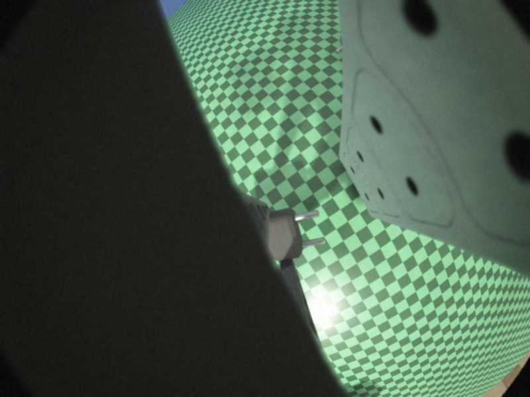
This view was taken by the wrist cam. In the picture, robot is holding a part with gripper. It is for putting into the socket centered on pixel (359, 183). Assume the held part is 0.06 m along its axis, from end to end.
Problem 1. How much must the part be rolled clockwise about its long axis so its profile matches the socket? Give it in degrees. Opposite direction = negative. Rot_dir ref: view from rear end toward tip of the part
-15

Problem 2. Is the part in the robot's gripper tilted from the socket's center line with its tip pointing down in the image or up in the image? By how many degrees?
Down, 15°

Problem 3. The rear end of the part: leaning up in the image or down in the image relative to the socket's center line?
Up

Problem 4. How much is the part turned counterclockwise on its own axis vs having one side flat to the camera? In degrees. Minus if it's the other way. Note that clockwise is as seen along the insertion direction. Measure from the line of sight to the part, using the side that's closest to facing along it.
-21

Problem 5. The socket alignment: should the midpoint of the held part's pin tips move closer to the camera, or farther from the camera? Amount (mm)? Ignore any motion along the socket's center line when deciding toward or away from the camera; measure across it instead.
Hard to tell from this view: probably between 13.0 mm closer and 2.0 mm farther. I'd look again from closer, or from another side.

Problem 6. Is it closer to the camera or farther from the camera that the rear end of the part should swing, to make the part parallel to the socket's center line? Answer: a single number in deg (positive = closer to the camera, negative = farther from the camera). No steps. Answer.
-1

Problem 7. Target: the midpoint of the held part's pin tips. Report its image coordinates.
(322, 226)

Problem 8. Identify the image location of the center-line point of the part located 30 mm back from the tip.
(278, 235)

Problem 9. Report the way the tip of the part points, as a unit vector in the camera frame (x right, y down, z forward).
[0.92, -0.22, -0.32]

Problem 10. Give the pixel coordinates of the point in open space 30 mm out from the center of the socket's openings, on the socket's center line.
(319, 205)

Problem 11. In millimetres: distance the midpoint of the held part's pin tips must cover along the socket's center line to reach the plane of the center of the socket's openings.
34.4 mm

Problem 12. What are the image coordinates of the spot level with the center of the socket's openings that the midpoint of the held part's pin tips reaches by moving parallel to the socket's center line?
(369, 201)

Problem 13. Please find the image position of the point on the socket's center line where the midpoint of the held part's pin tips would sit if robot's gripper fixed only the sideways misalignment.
(313, 208)
